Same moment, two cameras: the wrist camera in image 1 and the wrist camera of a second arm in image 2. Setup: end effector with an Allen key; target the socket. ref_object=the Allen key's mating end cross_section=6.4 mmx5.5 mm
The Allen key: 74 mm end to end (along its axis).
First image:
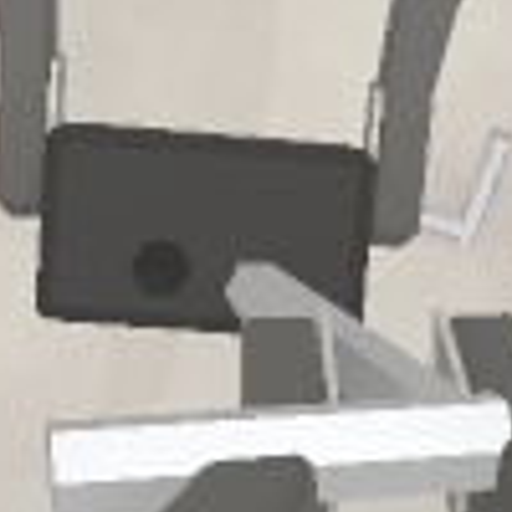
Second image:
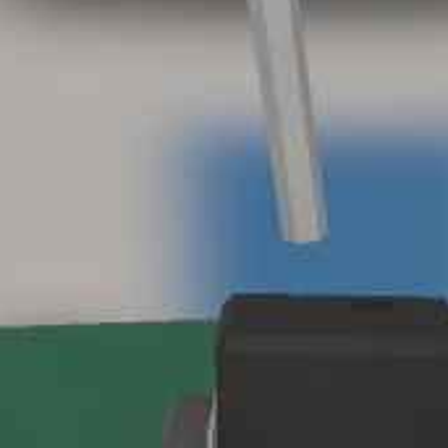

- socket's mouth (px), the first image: (160, 269)
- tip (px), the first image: (255, 290)
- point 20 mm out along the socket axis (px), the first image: (153, 289)
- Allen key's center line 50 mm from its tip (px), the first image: (372, 381)
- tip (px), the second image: (306, 239)
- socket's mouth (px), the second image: (372, 306)
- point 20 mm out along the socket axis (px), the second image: (381, 163)
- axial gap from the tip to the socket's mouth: 9 mm
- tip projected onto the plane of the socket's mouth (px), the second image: (304, 303)
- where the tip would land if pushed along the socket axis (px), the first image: (253, 281)

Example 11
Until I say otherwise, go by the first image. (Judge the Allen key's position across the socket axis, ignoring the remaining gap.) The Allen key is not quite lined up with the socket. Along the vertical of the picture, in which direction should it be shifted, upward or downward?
Upward

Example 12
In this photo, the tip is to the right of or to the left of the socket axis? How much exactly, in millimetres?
right, 10 mm

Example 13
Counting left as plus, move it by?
10 mm

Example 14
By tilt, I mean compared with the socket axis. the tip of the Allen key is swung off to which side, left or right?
left

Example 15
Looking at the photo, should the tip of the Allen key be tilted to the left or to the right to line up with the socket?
To the right.

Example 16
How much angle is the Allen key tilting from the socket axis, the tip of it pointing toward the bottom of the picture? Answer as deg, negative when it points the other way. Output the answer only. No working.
-1.8

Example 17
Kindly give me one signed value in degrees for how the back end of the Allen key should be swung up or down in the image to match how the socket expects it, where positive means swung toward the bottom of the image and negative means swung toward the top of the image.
-1.8°

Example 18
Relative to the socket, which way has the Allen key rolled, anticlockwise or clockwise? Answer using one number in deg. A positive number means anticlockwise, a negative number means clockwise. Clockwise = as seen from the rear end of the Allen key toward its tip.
6.3

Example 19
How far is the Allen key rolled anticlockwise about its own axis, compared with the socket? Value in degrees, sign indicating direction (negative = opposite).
6.3

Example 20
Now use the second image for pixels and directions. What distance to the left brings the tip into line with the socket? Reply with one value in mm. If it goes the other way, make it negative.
-10

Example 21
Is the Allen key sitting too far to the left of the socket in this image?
Yes
